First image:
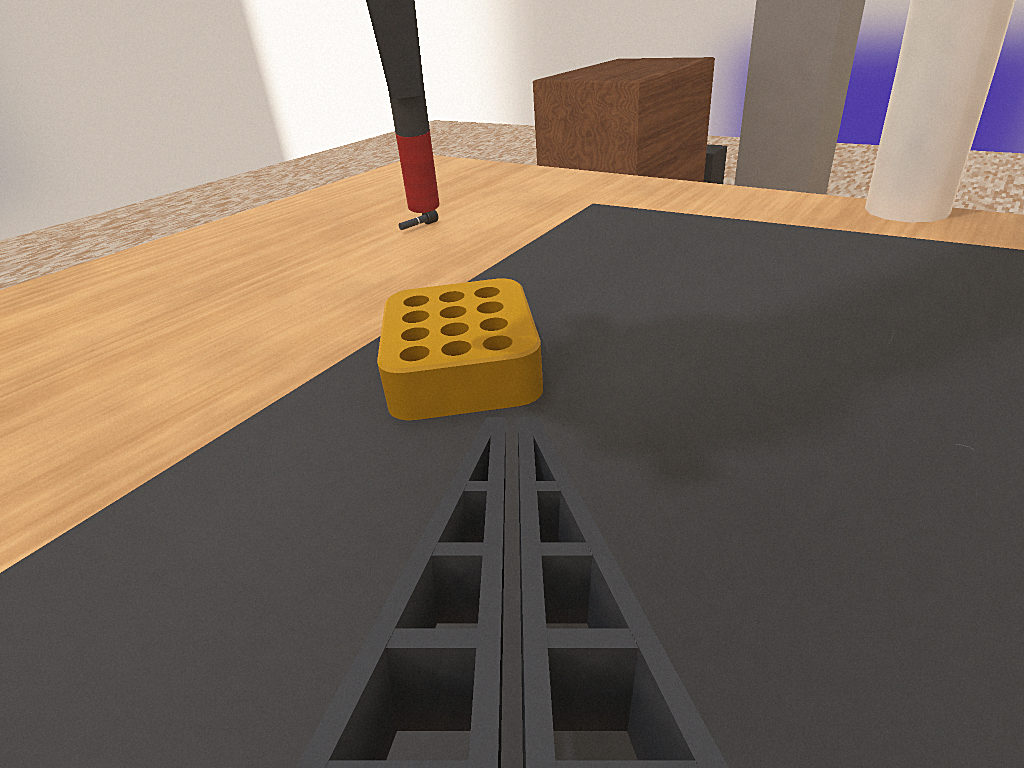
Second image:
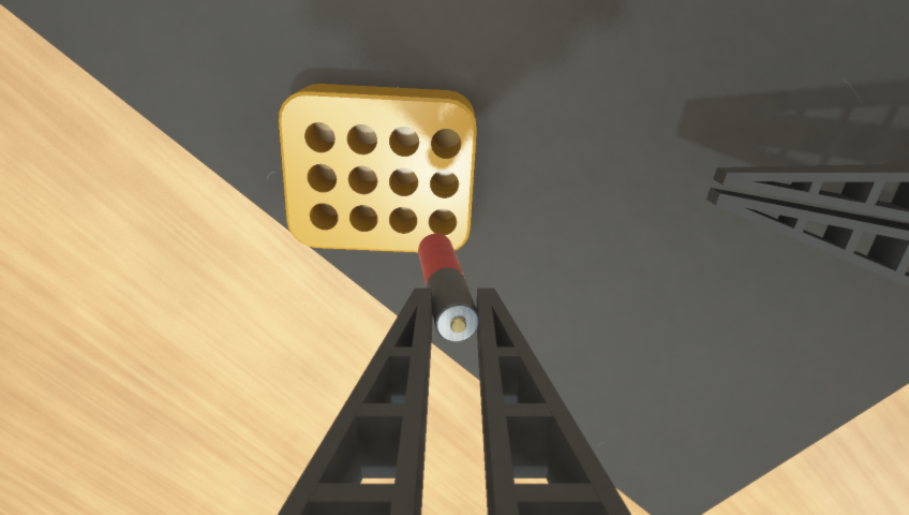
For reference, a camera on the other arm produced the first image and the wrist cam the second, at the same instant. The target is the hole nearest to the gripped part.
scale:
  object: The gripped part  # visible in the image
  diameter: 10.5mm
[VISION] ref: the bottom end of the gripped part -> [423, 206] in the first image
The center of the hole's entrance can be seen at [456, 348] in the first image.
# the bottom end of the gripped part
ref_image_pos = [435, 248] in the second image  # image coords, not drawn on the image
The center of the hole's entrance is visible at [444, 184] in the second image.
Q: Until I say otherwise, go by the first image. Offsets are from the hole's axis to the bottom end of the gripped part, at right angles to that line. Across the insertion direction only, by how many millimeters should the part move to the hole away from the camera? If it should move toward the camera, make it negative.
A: -1.8 mm
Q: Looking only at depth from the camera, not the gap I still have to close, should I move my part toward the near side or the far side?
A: Toward the near side.
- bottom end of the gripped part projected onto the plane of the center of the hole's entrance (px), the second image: [439, 193]
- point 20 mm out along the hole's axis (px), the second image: [443, 201]
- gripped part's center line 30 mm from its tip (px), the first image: [409, 111]
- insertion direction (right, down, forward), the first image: [0.08, 0.84, 0.54]
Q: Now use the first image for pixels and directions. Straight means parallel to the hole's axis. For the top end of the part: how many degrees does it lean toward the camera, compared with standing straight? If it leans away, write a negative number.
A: +9°
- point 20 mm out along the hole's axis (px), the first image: [449, 299]
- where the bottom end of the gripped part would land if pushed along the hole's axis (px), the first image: [446, 347]
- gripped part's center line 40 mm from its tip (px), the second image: [455, 315]
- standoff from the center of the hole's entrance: 53.5 mm
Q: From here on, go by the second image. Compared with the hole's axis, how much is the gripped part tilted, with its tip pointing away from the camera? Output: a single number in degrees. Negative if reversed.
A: +1
